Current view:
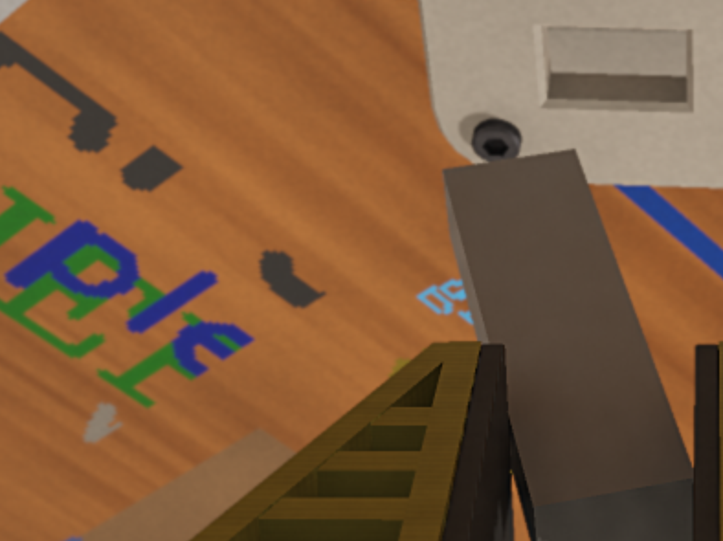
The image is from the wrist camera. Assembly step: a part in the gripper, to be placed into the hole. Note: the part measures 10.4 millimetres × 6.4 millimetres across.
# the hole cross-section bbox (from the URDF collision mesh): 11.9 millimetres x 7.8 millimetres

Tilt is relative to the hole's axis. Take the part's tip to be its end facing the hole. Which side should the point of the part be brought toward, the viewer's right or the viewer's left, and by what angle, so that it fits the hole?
The viewer's right, 15°
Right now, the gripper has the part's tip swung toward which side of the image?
Left
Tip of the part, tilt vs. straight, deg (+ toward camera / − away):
-12°
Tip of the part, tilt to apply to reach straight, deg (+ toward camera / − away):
12°
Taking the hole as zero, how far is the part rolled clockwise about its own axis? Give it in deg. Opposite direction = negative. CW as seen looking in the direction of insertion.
0
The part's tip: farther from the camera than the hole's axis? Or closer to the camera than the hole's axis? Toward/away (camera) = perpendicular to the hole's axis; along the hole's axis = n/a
Farther
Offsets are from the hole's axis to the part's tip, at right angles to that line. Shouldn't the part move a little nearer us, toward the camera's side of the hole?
Yes
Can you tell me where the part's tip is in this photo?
(512, 192)
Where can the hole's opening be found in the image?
(614, 69)
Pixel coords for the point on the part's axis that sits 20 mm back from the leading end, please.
(560, 347)
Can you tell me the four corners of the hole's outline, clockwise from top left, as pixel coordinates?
(540, 30), (685, 34), (686, 107), (546, 103)
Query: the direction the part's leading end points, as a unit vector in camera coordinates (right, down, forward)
[-0.23, -0.58, 0.78]
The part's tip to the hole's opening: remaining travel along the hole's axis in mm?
15.0 mm
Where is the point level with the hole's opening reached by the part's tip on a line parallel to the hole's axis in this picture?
(533, 69)
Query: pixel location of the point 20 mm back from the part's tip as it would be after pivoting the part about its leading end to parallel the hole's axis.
(479, 384)
